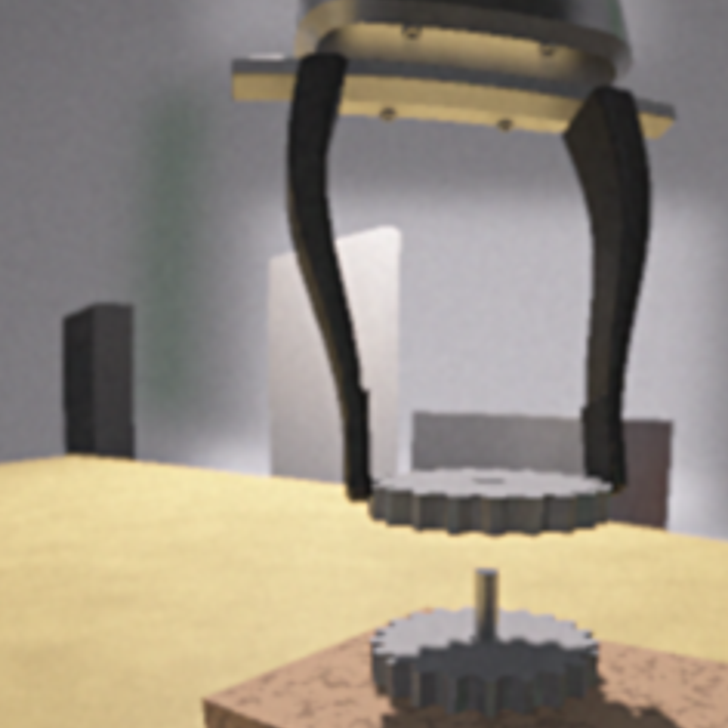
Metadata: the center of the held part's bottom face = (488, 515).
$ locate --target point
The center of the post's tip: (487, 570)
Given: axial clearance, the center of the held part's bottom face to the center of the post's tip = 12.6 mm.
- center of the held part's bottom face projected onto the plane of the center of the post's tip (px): (487, 570)

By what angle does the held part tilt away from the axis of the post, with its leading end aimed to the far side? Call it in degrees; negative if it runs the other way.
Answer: 0
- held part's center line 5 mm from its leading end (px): (488, 493)

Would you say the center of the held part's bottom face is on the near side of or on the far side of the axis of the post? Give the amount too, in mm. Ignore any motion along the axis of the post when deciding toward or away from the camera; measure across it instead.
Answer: Hard to tell from this view: probably between 8.0 mm to the near side and 5.0 mm to the far side. A closer look or another angle would help.
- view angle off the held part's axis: 81°
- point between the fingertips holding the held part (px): (488, 497)
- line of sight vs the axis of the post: 77°
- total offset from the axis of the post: 0.0 mm
